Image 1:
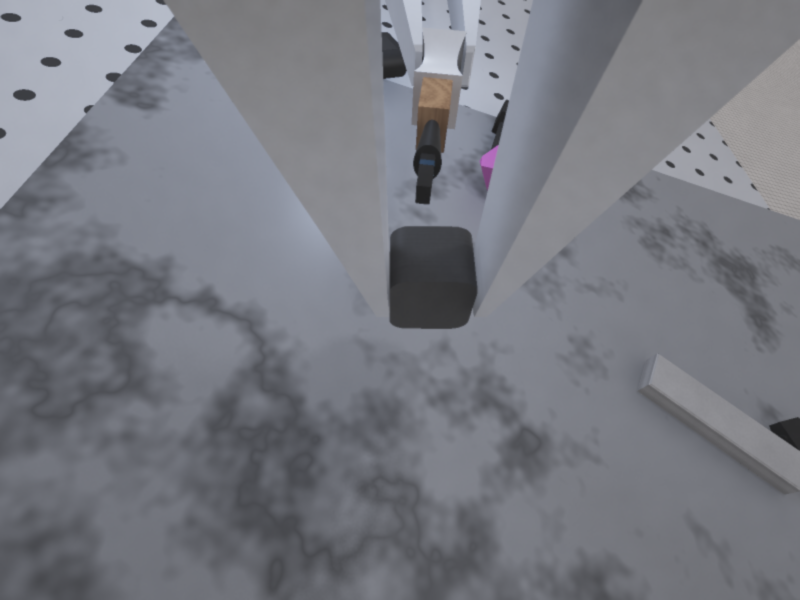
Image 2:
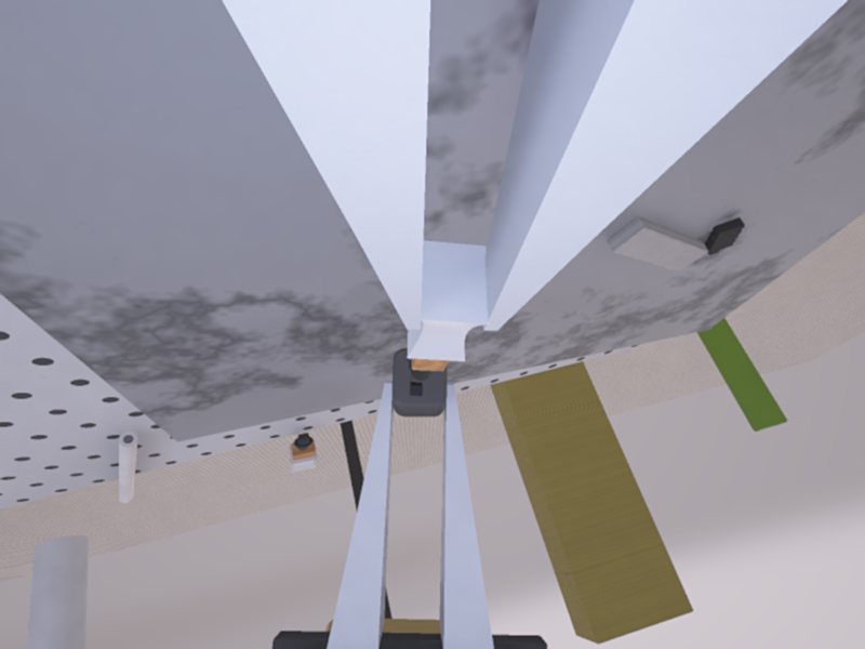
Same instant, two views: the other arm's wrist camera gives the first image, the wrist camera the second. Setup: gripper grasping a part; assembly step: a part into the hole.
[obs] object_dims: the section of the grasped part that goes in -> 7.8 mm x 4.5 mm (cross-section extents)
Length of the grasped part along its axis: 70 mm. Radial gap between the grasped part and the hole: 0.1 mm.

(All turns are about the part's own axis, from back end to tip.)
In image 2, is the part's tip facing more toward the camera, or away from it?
Away
